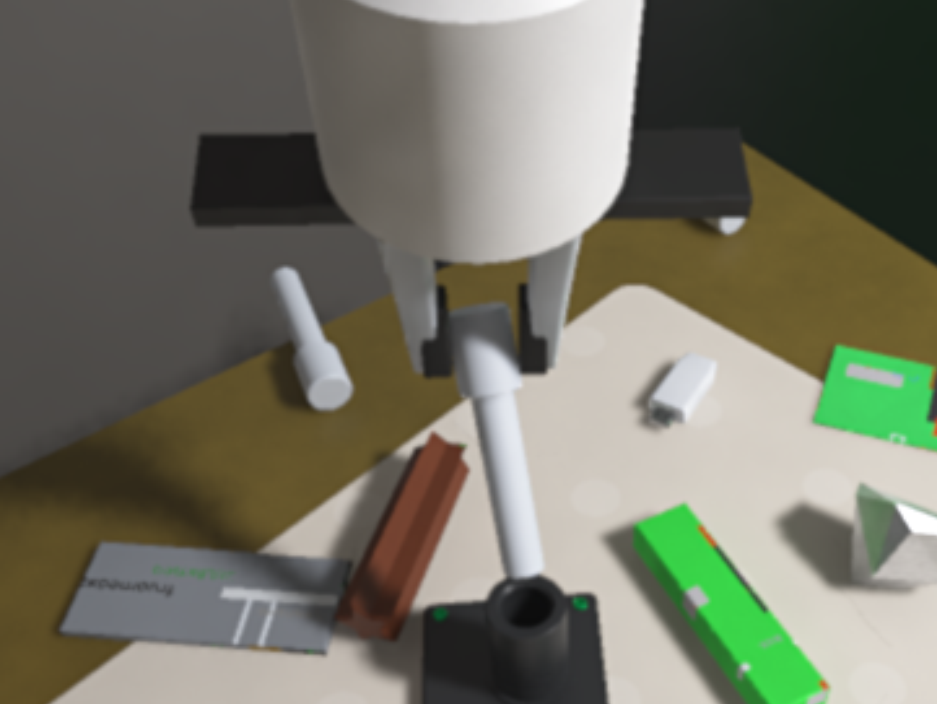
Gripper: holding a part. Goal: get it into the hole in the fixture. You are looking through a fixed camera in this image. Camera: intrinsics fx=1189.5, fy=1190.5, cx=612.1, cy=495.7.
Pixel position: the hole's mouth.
(525, 604)
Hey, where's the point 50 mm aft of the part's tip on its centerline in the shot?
(490, 386)
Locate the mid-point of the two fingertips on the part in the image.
(485, 364)
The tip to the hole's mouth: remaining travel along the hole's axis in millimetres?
14.9 mm
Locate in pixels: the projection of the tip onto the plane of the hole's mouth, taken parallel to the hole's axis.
(526, 604)
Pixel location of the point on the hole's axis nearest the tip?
(523, 571)
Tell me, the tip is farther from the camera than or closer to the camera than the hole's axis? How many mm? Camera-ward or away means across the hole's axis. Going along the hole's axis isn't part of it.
0.0 mm
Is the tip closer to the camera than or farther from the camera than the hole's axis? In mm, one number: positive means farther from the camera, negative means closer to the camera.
0.0
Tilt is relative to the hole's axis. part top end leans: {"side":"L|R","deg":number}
{"side":"L","deg":6}
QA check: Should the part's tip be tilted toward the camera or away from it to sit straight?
The tip should be tilted 32° away from the camera.
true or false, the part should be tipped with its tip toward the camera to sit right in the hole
false
